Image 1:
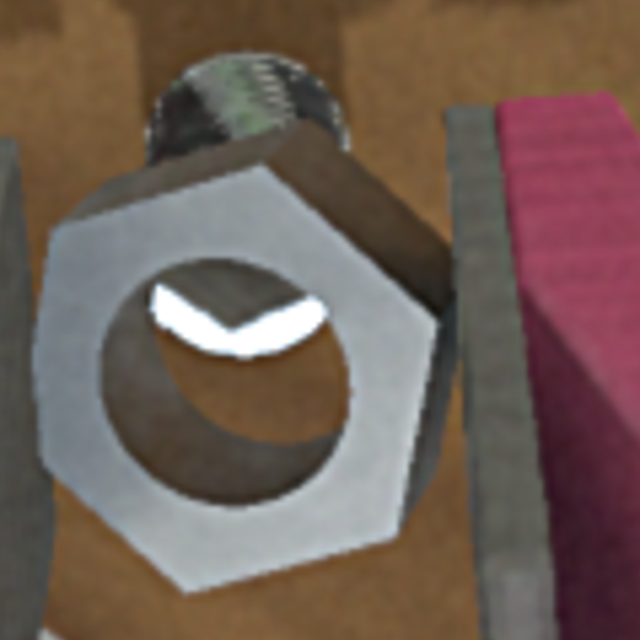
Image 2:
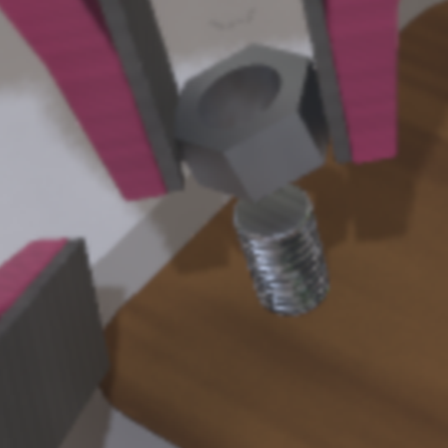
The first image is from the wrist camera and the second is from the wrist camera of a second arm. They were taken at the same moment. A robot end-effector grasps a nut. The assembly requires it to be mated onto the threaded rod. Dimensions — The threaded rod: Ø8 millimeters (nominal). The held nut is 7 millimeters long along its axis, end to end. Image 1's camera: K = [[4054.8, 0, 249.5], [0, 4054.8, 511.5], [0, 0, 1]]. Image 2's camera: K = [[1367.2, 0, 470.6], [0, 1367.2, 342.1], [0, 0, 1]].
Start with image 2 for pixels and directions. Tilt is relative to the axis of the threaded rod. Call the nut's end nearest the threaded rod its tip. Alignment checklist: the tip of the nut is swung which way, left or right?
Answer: right
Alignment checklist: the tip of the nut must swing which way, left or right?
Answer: left
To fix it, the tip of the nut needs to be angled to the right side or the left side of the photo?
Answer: It needs to be angled to the left side.
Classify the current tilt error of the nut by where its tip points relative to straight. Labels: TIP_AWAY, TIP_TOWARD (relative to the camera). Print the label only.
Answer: TIP_TOWARD
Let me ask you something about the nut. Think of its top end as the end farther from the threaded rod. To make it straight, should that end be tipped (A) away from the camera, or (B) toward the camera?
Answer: B
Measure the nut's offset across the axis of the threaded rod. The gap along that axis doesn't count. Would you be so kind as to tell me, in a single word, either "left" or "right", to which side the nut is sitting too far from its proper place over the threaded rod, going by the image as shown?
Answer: right
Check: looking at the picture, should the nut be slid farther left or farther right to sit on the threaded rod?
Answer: Farther left
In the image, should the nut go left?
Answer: Yes
